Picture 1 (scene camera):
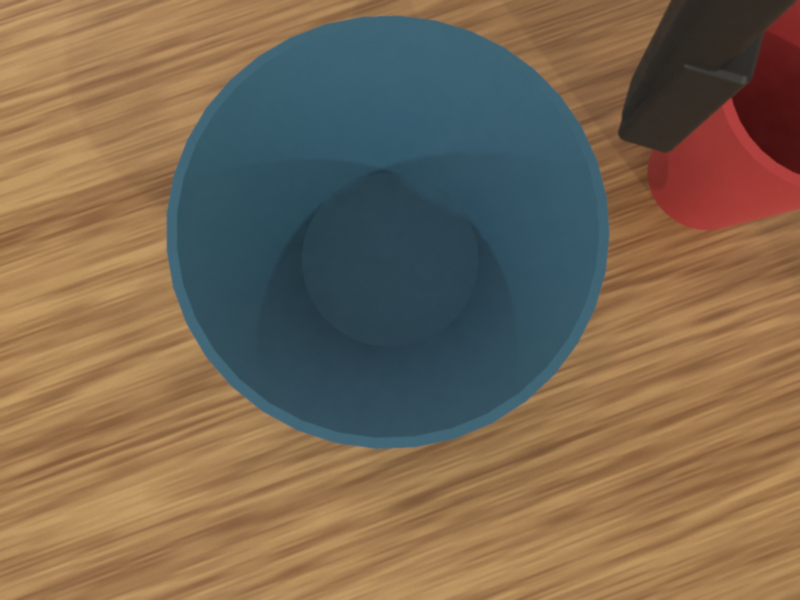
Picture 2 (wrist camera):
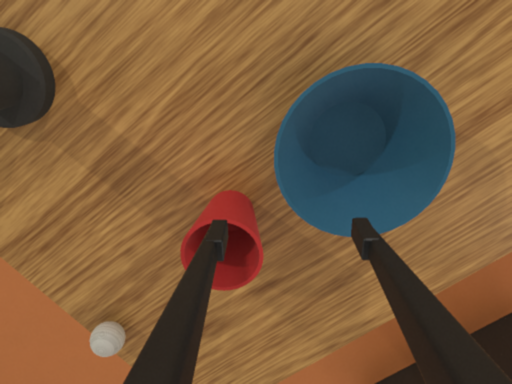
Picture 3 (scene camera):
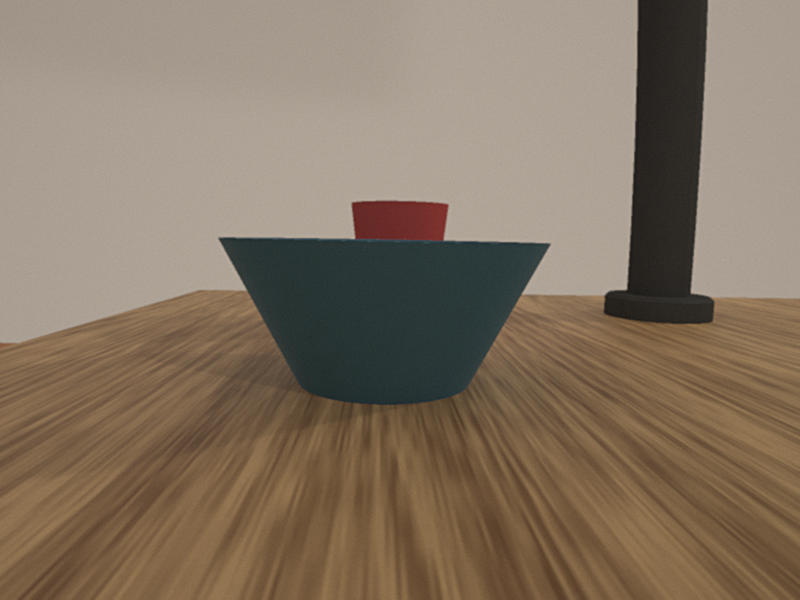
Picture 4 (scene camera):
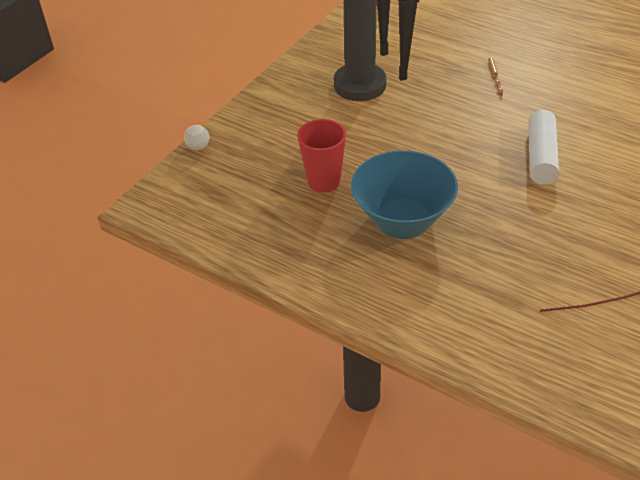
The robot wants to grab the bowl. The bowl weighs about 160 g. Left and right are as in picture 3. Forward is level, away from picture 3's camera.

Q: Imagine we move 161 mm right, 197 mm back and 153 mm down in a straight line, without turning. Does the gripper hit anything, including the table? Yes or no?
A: No
